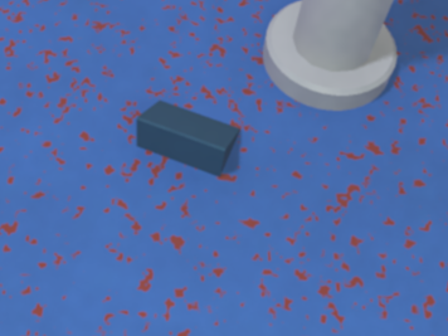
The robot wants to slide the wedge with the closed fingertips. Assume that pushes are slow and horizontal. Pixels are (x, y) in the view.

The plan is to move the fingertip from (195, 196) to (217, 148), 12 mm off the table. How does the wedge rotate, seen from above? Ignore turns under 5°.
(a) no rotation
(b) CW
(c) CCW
c

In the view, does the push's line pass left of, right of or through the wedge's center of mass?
Right of it

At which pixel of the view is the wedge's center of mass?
(186, 135)
